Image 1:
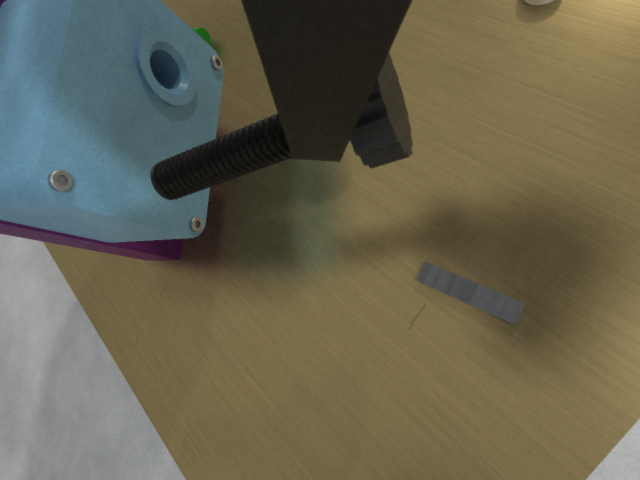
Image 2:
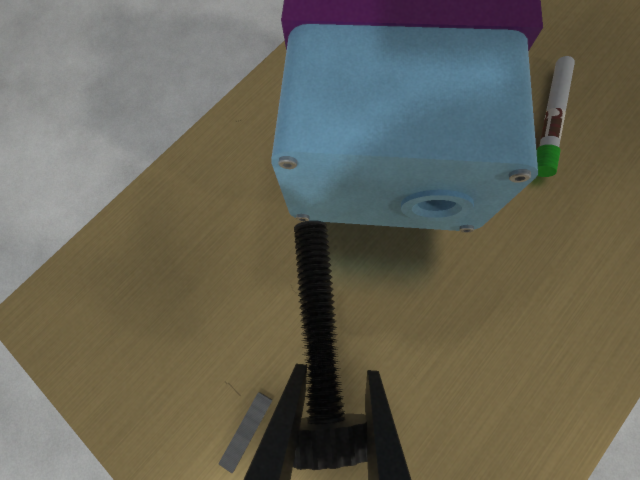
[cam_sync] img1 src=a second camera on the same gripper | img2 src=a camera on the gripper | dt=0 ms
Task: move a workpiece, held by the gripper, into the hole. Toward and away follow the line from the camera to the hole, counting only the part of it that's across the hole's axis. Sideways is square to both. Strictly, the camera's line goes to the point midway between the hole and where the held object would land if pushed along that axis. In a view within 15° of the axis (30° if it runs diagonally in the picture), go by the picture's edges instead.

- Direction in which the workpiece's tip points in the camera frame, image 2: [-0.09, -0.95, 0.30]
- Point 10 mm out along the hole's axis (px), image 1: (191, 61)
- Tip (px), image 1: (165, 181)
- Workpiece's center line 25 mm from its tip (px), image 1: (230, 156)
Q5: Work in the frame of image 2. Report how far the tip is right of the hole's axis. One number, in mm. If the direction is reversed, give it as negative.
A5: -43.5
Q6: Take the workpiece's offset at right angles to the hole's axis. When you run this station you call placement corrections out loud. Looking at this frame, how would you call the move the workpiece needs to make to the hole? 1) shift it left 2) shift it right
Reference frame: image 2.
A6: 2
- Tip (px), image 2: (310, 225)
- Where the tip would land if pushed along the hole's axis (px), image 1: (141, 185)
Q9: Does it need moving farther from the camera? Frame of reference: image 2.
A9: Yes.
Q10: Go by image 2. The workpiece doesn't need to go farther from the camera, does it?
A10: Yes, it does.
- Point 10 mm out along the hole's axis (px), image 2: (436, 236)
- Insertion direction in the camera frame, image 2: [0.09, -0.95, 0.28]
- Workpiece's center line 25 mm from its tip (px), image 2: (316, 297)
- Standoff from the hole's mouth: 10.8 mm
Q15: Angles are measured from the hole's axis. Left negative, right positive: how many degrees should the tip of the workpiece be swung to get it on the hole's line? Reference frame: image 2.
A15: 10°
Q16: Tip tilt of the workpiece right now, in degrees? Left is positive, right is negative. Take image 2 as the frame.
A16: +10°
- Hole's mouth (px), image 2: (436, 209)
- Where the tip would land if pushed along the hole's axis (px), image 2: (313, 197)
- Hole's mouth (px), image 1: (170, 68)
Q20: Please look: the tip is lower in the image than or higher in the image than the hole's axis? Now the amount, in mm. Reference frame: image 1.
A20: 32.5 mm lower
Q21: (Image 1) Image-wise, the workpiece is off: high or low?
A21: Low
